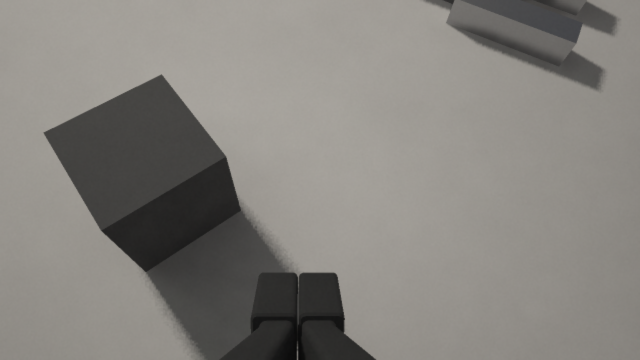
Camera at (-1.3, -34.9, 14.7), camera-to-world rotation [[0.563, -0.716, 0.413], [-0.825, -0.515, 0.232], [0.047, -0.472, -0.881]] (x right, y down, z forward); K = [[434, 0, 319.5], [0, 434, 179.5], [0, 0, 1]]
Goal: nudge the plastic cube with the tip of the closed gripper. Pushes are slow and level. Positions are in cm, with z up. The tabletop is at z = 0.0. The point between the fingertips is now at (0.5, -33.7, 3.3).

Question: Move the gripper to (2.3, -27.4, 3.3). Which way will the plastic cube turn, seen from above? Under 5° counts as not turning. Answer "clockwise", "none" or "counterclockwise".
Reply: counterclockwise

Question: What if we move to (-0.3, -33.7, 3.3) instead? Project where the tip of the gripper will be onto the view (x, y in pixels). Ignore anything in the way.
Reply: (280, 342)

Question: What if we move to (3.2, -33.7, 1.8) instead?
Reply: (348, 252)
